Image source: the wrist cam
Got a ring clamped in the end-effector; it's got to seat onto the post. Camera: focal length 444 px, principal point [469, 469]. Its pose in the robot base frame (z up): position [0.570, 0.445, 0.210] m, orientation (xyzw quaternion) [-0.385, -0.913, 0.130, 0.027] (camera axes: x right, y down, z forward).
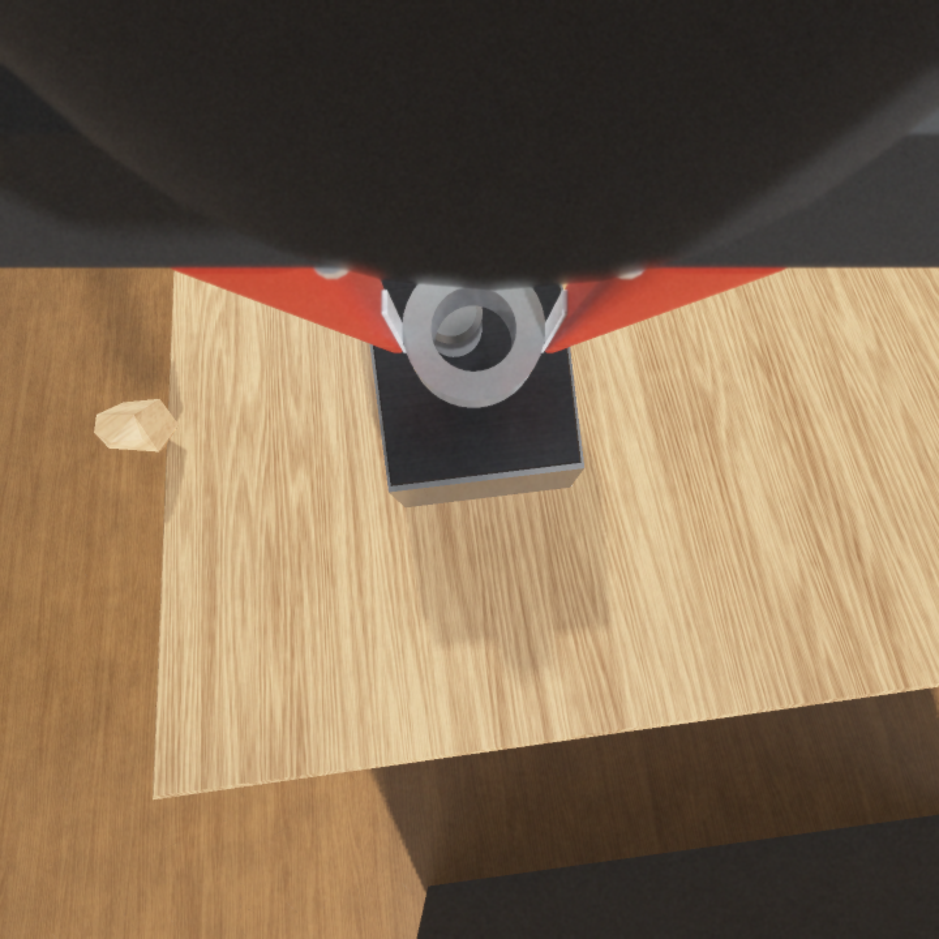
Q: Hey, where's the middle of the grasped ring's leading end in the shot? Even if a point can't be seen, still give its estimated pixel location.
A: [473, 343]
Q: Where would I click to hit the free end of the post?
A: [450, 310]
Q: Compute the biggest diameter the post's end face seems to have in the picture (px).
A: 51 px
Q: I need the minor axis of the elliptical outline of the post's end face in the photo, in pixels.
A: 50 px
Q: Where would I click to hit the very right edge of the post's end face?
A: [476, 307]
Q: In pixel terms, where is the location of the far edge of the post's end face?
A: [447, 284]
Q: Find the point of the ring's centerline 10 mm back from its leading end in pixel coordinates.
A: [473, 333]
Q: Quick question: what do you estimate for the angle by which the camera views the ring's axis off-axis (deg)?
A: 15.8°
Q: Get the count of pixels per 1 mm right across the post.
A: 3.0
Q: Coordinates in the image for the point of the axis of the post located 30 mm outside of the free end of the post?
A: [444, 272]
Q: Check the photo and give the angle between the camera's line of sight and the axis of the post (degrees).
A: 18.8°
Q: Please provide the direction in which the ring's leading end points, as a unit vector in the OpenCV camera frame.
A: [0.00, 0.00, 1.00]
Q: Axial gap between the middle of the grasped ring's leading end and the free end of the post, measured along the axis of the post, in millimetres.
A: 17.9 mm
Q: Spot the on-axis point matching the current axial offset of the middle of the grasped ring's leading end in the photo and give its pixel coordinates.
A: [447, 289]
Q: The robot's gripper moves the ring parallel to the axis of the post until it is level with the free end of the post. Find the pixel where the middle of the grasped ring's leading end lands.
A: [473, 358]
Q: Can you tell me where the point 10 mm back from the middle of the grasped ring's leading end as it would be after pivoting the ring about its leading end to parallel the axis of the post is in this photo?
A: [473, 334]
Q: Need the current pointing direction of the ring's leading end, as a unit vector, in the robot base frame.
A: [-0.15, -0.22, -0.96]
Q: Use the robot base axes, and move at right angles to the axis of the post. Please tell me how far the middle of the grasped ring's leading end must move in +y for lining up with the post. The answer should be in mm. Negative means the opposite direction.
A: -15.9
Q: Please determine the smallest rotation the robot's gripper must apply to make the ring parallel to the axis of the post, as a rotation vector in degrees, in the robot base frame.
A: [0, 2, 0]
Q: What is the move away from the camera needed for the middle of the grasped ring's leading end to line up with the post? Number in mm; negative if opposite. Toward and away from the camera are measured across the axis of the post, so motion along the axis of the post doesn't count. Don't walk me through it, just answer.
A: 16.6
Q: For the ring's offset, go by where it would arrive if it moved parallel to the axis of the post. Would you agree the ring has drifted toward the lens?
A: Yes
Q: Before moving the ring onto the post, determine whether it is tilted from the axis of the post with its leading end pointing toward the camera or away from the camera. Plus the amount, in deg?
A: Toward, 1.0°
